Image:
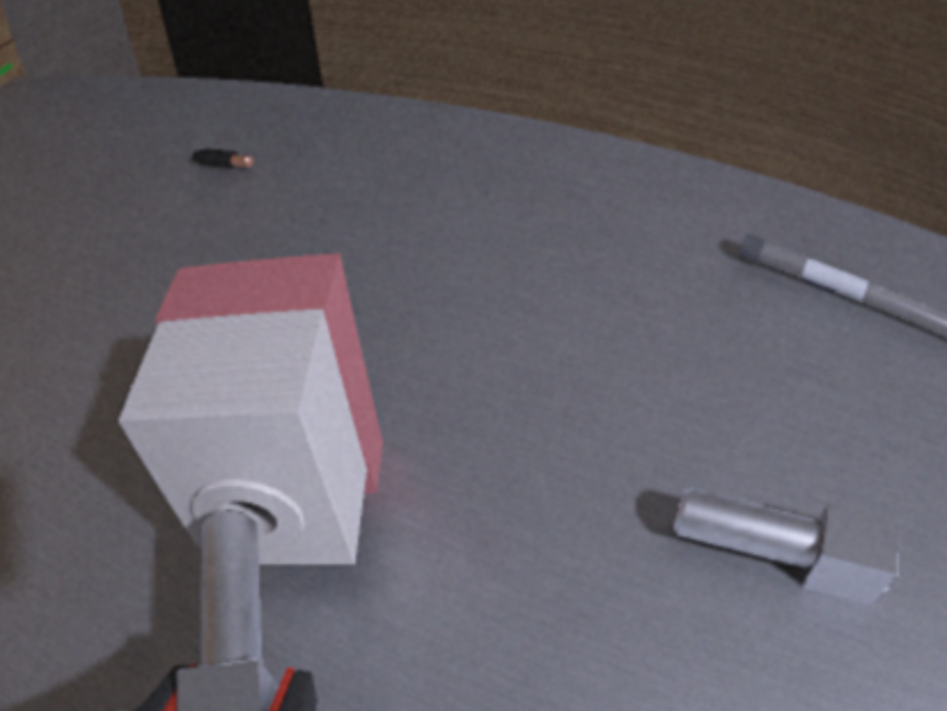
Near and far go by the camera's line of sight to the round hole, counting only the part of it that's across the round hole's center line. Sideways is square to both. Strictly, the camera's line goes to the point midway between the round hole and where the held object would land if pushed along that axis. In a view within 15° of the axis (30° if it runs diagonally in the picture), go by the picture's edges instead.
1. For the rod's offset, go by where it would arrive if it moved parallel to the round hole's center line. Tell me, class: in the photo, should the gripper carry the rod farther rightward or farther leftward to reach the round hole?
It should carry it farther rightward.

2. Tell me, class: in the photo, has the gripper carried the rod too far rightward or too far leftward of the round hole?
It has carried it too far leftward.

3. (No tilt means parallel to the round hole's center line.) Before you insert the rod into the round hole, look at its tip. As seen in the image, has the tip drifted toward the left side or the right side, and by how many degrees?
The left side, 10.2 degrees

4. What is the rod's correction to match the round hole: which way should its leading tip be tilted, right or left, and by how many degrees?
Right, 10.2 degrees
